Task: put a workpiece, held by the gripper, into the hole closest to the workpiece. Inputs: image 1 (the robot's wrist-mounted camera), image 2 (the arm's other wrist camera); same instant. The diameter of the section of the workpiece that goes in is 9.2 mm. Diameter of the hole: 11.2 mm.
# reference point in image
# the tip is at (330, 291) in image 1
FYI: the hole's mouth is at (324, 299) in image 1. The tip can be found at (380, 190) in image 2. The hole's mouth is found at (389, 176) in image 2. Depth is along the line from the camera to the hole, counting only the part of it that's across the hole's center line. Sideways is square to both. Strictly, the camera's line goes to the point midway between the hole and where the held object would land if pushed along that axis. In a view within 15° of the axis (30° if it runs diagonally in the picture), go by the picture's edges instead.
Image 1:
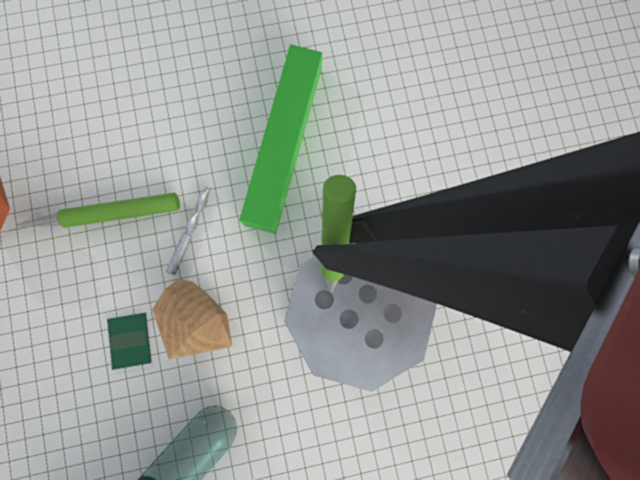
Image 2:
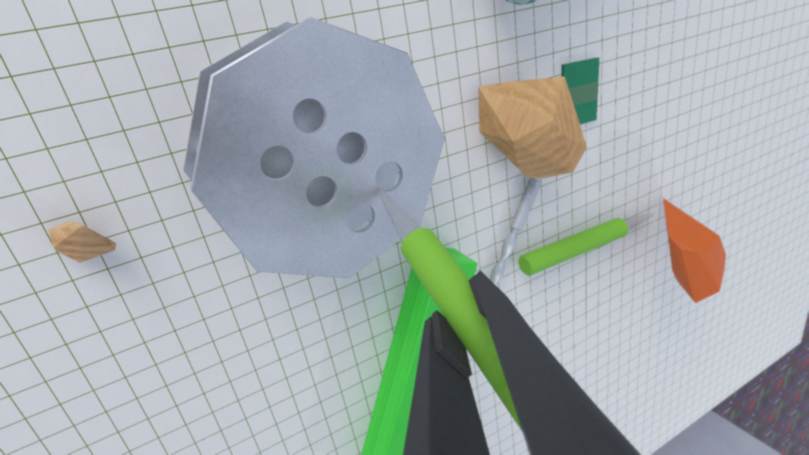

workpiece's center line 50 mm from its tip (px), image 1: (334, 252)
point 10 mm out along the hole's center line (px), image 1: (324, 299)
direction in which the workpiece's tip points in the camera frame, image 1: [-0.01, 0.46, 0.89]
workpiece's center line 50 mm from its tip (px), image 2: (449, 287)
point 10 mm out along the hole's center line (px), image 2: (402, 183)
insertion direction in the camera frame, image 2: [-0.47, -0.31, 0.83]
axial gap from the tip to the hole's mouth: 0.5 mm
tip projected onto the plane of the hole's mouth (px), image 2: (379, 190)
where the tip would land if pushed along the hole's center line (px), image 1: (330, 291)
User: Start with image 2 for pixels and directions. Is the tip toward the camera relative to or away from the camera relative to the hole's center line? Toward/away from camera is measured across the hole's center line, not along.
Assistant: toward
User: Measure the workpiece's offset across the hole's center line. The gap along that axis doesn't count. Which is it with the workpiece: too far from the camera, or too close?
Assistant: Too close to the camera, 0.8 mm.
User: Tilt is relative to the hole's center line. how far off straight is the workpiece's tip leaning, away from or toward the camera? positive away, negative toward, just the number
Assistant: -11°
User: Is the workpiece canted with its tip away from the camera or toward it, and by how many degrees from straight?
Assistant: Tip toward the camera, 11°
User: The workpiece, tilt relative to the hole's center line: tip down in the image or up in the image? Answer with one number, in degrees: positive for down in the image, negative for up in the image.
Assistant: -17
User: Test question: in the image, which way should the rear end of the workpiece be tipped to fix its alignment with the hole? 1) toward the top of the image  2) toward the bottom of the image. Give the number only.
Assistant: 1
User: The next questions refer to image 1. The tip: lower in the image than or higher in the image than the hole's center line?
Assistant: higher
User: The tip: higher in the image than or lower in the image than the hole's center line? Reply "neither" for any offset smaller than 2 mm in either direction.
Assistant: higher
